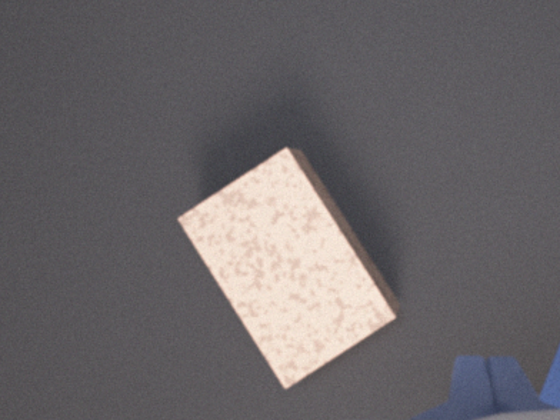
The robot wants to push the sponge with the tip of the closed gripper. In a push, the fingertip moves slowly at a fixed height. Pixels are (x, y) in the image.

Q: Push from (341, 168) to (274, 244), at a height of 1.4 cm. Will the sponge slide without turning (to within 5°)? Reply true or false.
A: false
